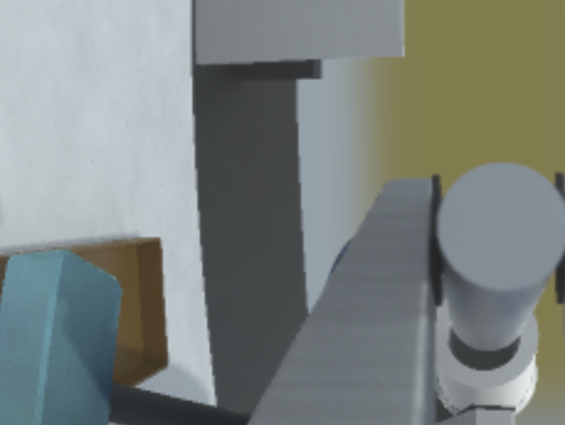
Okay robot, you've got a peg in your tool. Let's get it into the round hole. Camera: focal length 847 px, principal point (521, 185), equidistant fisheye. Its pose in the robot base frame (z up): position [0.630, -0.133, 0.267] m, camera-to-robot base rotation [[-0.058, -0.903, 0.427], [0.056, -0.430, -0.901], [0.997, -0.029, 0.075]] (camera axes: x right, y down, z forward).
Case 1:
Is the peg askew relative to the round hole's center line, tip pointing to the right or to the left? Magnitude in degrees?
left, 1°
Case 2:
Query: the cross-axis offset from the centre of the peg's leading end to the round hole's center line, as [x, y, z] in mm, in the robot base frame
[-1.9, 0.0, -0.9]
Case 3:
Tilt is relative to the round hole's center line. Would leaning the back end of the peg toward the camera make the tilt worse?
Yes
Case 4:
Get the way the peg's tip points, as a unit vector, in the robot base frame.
[0.15, -0.99, 0.00]
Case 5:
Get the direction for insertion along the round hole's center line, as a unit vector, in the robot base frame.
[0.00, -1.00, 0.02]
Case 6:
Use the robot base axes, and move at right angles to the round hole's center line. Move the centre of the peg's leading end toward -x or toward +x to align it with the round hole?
-x
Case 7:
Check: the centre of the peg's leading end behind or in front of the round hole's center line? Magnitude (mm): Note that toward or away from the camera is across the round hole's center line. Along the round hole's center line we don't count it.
behind, 1.9 mm
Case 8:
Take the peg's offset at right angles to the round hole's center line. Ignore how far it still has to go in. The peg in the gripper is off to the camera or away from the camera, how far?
Away from the camera, 1.9 mm.
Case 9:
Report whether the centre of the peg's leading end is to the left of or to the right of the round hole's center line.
right
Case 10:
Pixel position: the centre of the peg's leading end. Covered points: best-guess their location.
(488, 312)
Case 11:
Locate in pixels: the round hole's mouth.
(483, 334)
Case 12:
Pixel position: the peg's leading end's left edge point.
(449, 313)
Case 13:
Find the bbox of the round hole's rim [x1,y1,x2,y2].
[447, 299, 520, 370]
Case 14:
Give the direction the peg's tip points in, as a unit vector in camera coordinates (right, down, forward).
[-0.06, 0.29, 0.96]
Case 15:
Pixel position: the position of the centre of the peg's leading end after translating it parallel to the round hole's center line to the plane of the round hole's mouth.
(488, 326)
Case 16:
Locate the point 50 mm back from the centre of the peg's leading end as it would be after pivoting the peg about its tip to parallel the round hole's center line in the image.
(487, 211)
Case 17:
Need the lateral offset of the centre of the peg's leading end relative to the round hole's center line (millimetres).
2.1 mm
